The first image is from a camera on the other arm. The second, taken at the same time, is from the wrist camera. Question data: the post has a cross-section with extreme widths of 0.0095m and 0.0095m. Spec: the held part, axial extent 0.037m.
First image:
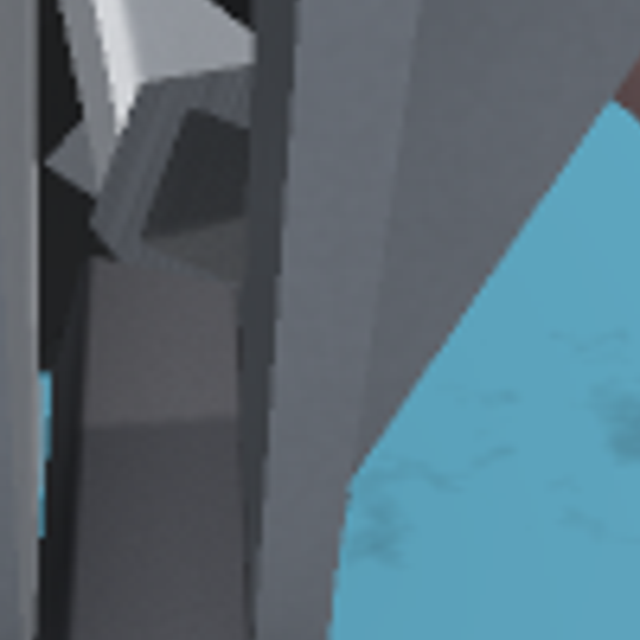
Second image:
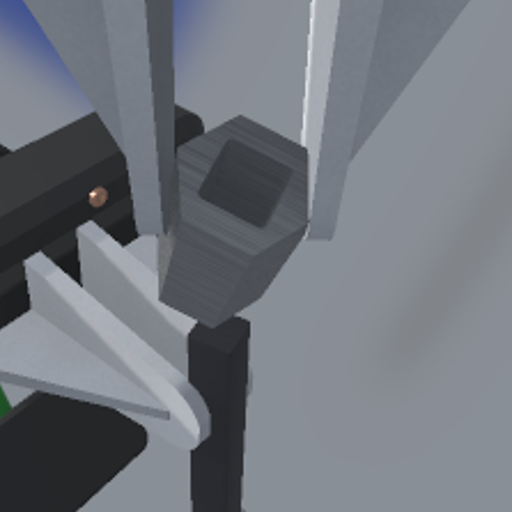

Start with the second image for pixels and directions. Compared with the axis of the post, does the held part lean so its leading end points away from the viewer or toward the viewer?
Away

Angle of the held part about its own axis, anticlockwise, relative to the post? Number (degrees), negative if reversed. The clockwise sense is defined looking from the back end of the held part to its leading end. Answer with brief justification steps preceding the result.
Across its leading end, its midline runs from (159, 247) to (257, 297)
Matched to the post, that would run from (161, 244) to (255, 300)
So it's rolled about 4° anticlockwise
=> 4

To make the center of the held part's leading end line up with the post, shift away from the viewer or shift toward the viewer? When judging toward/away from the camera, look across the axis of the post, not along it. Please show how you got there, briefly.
The second image: leading end at (208, 272), post at (219, 329)
The first image: leading end at (228, 202), post at (144, 338)
Let g be the gap along the axis, d the offset away from the second image's camera, and s the offset to the right in the second image
s ≈ -2.1 mm
In the second image it looks 9.7 mm out along the axis: 0.68 g + 0.73 d + 0.01 s = 9.7
In the first image it looks 5.4 mm across the axis (right is positive): -0.77 d - 0.64 s = 5.4
Solving: g = 20.0 mm, d = -5.3 mm
=> Away

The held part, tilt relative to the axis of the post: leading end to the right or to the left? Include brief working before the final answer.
Leading end at (208, 272)
30 mm back along its center line: (237, 203)
If it were straight, that would be at (208, 123)
The difference has a component of 29.1 px to the right
At about 6.99 px/mm, that's 29.1 / 6.99 = 4.2 mm
Its back end leans asin(4.2 / 30) = 8° that way, so its leading end points to the left
=> Left
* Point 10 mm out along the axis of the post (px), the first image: (146, 252)
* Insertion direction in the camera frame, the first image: [-0.03, 0.63, -0.77]
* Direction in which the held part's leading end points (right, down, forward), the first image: [-0.31, 0.22, -0.93]
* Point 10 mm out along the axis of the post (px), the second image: (219, 291)
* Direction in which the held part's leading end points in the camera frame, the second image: [-0.18, 0.39, 0.90]
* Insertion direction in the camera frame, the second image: [-0.03, 0.79, 0.61]
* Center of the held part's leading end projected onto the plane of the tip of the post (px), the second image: (208, 349)
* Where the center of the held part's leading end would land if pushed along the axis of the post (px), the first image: (234, 366)
